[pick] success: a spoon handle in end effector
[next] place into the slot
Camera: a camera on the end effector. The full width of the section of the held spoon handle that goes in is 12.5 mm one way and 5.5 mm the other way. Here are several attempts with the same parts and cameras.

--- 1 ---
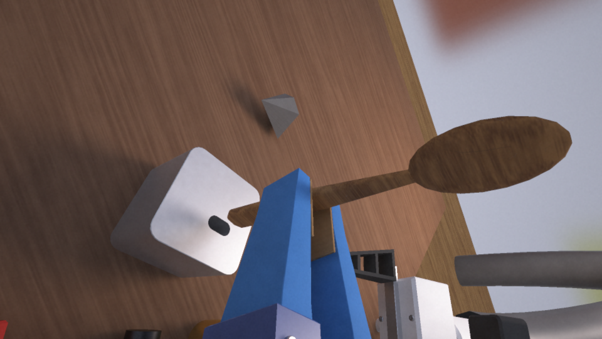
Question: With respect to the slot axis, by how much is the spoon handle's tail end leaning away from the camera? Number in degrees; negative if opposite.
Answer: -0.6
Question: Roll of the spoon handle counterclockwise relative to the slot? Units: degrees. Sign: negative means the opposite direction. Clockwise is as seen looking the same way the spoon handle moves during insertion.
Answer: -9.0
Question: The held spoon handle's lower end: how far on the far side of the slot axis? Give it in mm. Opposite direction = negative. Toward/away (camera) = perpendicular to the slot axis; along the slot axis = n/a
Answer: 1
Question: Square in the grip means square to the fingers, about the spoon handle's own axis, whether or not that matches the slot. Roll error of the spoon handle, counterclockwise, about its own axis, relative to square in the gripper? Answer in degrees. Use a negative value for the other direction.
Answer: -9.2
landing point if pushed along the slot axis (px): [220, 222]

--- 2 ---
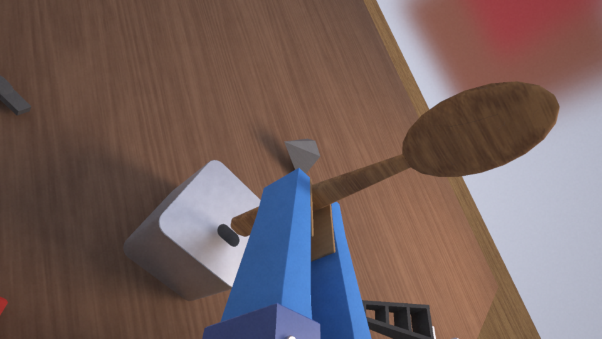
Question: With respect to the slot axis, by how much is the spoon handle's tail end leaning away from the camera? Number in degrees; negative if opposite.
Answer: 0.0
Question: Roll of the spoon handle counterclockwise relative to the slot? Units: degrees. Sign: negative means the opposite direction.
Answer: -3.0
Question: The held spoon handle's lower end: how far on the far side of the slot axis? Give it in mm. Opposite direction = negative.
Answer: 1
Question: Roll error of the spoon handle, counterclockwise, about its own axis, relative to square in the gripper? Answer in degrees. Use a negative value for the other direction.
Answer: -17.7
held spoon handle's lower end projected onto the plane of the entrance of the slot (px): [228, 232]

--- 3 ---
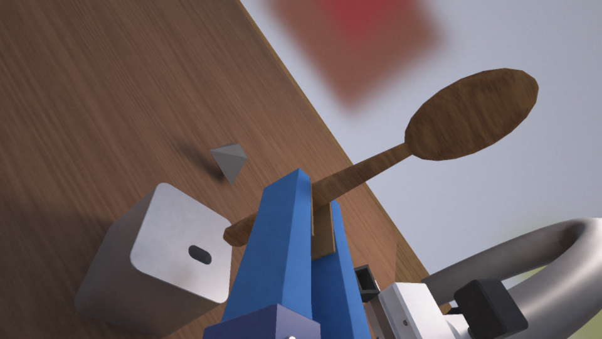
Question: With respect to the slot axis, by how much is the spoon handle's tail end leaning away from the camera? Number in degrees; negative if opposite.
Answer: -6.5
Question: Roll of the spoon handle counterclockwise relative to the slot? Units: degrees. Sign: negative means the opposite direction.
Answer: -13.4
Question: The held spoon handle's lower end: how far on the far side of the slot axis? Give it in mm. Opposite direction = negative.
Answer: 0
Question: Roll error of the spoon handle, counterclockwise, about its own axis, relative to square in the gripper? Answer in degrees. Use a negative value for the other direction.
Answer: -13.4
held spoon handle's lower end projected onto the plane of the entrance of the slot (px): [202, 257]

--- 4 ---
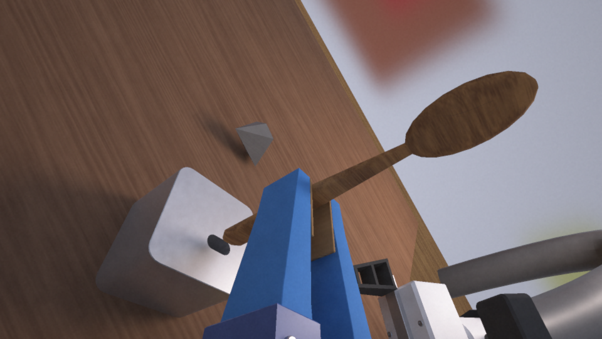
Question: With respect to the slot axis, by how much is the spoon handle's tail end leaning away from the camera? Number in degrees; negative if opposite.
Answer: 0.0
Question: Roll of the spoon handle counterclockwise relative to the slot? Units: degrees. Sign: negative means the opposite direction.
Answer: 0.0
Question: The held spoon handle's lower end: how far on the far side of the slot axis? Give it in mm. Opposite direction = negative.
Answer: 0
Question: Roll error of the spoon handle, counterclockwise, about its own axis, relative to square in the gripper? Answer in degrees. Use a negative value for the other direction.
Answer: 0.0
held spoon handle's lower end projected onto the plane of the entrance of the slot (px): [219, 244]

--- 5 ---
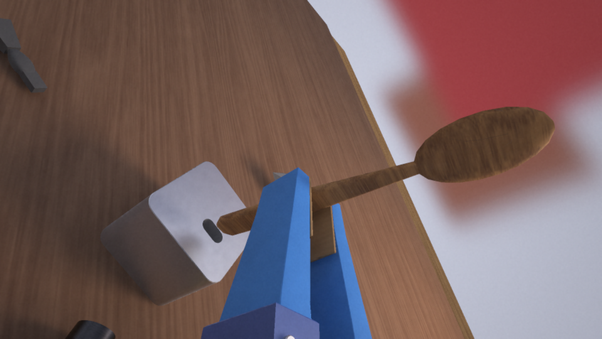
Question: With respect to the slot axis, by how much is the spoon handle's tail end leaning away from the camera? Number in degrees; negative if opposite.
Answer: 0.5
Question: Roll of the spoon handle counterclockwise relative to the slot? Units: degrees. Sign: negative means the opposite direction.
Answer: 17.6
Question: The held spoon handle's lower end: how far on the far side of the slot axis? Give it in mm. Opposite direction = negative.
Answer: -6
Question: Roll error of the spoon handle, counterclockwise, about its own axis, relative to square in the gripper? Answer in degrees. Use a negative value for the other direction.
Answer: -9.3
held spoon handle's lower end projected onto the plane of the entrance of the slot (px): [206, 235]
